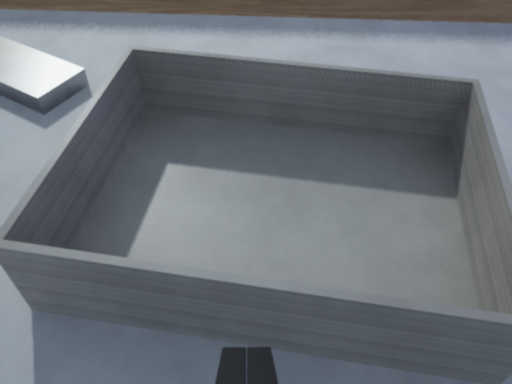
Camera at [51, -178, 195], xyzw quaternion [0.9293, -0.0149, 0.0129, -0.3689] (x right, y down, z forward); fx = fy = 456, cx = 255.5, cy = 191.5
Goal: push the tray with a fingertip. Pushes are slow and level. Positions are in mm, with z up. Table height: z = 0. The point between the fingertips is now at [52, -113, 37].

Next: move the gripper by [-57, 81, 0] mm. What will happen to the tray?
It slides, and turns clockwise by about 25° (seen from above).

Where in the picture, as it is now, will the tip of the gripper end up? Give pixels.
[120, 199]

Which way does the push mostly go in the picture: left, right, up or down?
up

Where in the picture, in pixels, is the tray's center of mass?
[277, 194]
